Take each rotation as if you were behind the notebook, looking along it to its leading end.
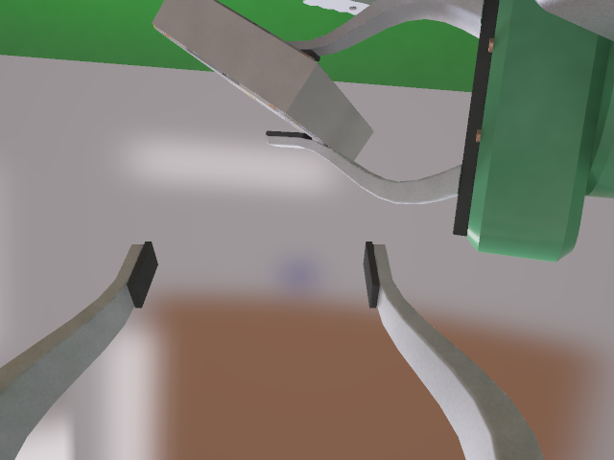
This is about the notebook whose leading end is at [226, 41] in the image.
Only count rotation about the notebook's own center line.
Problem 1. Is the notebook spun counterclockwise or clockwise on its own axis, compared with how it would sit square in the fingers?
Counterclockwise
